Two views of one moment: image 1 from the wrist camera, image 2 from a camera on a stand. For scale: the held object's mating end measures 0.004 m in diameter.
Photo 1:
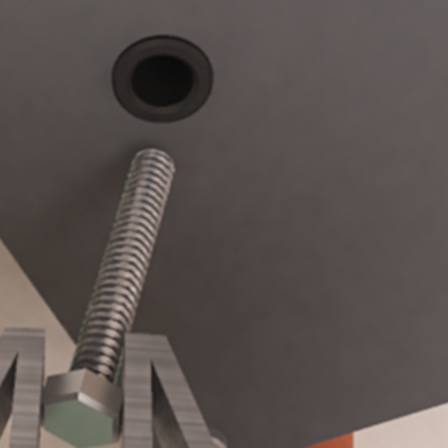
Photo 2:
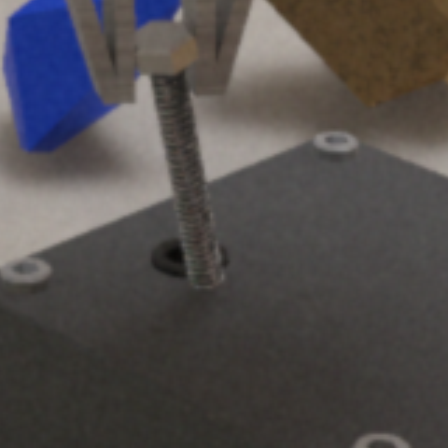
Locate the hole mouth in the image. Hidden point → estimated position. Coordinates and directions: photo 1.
(162, 84)

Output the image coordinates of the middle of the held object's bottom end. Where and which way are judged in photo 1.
(154, 163)

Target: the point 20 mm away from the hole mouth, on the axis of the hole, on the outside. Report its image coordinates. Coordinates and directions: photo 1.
(166, 223)

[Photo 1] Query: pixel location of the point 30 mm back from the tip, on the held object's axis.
(81, 414)

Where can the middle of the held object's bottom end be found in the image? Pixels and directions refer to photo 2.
(206, 280)

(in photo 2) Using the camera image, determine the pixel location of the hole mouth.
(189, 252)

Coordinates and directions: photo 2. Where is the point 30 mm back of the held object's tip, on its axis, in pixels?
(161, 43)

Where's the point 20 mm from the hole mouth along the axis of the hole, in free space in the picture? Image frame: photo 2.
(189, 87)

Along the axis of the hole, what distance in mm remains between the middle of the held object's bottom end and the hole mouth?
0.5 mm

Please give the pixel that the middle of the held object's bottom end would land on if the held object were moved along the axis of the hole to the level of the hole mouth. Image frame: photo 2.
(206, 284)

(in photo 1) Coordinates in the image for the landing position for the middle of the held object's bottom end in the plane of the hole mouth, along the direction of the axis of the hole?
(154, 159)

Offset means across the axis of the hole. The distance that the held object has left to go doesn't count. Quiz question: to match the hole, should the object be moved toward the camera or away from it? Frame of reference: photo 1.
Toward it

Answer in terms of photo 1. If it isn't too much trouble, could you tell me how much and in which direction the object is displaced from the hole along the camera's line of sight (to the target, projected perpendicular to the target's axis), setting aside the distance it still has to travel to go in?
8.4 mm away from the camera

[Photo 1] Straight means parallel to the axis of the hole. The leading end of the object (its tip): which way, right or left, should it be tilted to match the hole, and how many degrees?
Left, 11.6°

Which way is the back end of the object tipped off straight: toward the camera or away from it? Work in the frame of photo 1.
The back end is tipped away from the camera.

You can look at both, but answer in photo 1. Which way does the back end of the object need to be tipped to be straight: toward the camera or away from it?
The back end needs to be tipped toward the camera.

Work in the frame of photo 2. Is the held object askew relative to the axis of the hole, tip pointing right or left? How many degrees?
Right, 9.0 degrees

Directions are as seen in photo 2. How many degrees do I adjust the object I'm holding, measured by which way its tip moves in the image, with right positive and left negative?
-9.0°

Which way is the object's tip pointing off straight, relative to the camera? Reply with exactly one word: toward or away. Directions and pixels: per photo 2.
away

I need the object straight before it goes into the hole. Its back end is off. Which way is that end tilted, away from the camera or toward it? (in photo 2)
Toward the camera.
